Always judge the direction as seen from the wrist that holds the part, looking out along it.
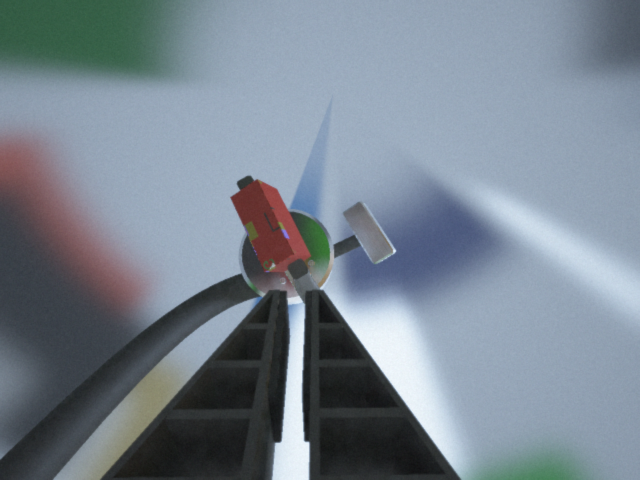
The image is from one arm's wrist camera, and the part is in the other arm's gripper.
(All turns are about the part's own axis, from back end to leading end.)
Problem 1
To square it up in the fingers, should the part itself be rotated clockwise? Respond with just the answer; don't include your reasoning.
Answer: yes
